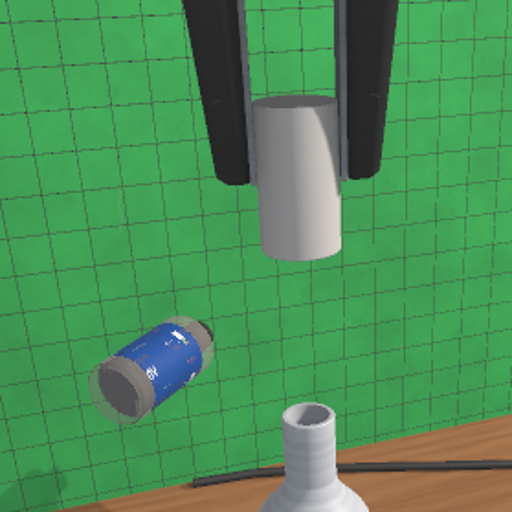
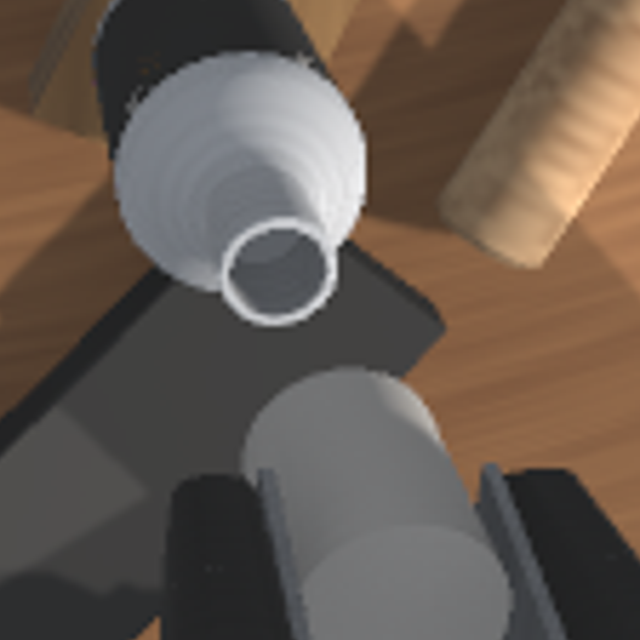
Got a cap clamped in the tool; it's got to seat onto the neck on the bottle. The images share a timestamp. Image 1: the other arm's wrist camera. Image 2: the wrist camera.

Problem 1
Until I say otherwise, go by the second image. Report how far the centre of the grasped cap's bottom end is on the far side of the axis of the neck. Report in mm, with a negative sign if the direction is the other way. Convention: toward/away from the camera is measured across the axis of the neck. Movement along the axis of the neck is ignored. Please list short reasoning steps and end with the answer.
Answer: The second image: leading end at (339,452), neck at (278,272)
The first image: leading end at (301,248), neck at (308,414)
Let g be the gap along the axis, d the offset away from the second image's camera, and s the offset to the right in the second image
s ≈ -0.5 mm
In the second image it looks 18.1 mm out along the axis: 0.39 g + 0.92 d = 18.1
In the first image it looks 36.5 mm out along the axis: 0.88 g - 0.44 d + 0.21 s = 36.5
Solving: g = 42.4 mm, d = 1.7 mm
Answer: 1.7
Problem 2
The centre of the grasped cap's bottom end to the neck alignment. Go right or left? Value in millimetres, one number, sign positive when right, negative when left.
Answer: 0.5
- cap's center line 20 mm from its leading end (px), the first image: (297,157)
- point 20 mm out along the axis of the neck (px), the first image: (304,339)
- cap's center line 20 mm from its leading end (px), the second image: (376,553)
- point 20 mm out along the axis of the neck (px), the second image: (304,343)
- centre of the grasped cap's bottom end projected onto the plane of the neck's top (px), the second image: (277,285)
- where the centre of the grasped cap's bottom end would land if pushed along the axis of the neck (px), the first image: (308,417)
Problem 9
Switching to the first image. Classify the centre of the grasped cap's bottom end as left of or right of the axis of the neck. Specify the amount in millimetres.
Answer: right, 0.1 mm
